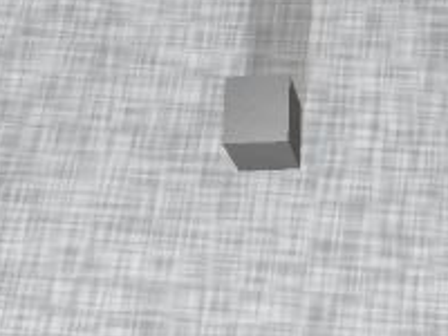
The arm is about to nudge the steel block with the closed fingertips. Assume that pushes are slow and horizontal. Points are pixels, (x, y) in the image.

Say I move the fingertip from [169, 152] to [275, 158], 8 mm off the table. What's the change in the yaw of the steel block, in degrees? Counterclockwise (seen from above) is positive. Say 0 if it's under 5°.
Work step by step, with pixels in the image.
In the image, it goes mostly right.
The center of mass is at [263, 124]. Projected to the push's height, it's at [266, 130].
The push's line passes below the center of mass.
Pushing right, below the center of mass, turns it counterclockwise.
Answer: 34
